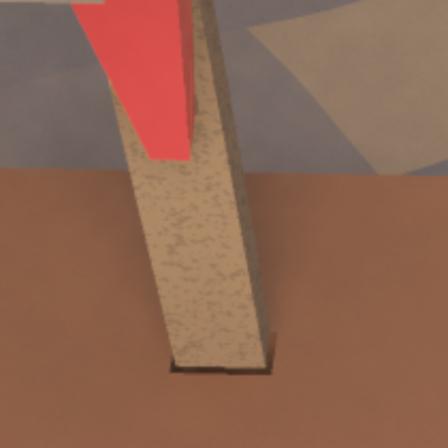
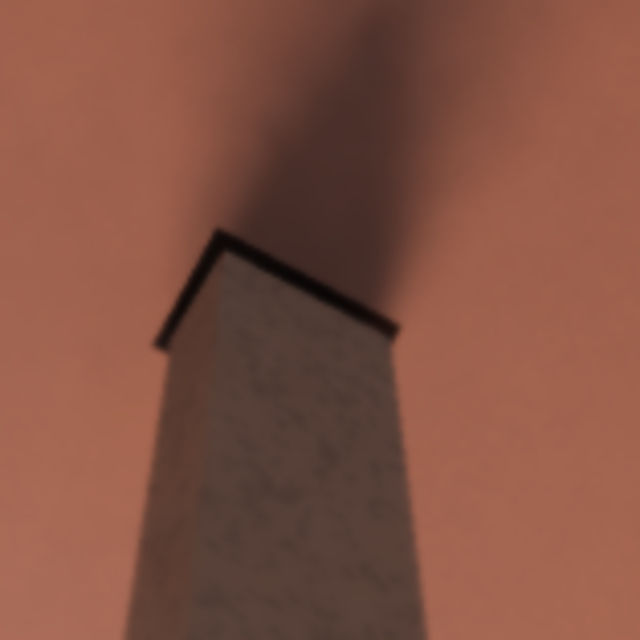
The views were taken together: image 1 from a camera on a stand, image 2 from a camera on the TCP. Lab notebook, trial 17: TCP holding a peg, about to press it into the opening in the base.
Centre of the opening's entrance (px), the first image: [223, 352]
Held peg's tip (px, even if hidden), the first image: [223, 346]
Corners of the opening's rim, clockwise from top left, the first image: [177, 329], [278, 332], [271, 375], [168, 373]
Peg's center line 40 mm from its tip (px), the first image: [189, 180]
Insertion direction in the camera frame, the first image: [0.03, 0.75, 0.66]
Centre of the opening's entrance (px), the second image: [278, 335]
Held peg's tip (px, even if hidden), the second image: [281, 336]
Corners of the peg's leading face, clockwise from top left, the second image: [227, 256], [381, 338], [334, 415], [180, 334]
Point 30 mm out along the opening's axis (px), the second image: [353, 435]
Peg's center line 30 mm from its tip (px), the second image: [277, 577]
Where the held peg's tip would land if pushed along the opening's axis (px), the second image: [279, 334]
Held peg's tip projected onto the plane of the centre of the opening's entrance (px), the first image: [224, 351]

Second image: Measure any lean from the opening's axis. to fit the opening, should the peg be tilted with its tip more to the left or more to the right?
left

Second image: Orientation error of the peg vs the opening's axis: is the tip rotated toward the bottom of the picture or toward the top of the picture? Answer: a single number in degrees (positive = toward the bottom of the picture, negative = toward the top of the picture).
-14

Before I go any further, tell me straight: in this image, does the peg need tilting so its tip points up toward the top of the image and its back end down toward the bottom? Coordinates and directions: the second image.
No
